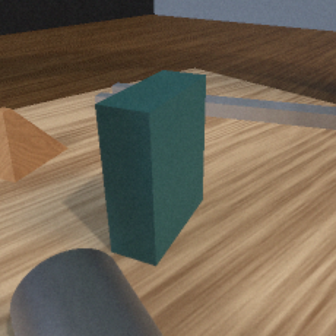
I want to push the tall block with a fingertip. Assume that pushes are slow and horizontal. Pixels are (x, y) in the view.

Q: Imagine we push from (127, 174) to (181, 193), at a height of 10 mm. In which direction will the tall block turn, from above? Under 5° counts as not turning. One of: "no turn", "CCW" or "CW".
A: CW

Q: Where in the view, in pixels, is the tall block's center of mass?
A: (159, 161)
